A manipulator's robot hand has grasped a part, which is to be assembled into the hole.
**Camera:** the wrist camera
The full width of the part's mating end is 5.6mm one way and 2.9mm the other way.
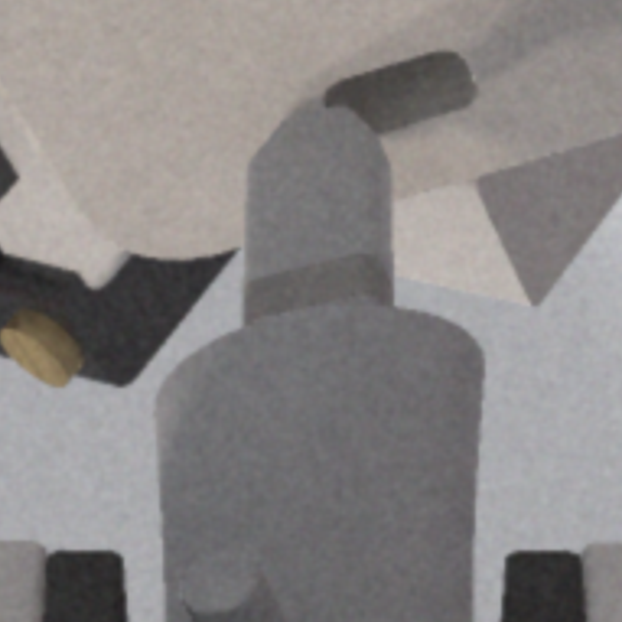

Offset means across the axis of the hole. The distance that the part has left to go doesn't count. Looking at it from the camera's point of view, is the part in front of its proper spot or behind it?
behind

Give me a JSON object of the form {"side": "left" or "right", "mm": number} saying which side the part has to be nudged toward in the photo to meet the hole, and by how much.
{"side": "right", "mm": 3}

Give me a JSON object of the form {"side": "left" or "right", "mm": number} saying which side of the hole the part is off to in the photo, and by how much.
{"side": "left", "mm": 3}

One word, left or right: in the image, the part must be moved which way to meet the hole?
right

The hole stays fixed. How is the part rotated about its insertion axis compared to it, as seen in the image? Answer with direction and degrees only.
clockwise 3 degrees

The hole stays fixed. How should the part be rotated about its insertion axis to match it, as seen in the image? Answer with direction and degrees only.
counterclockwise 3 degrees

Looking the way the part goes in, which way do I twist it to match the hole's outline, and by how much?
Counterclockwise, 3°
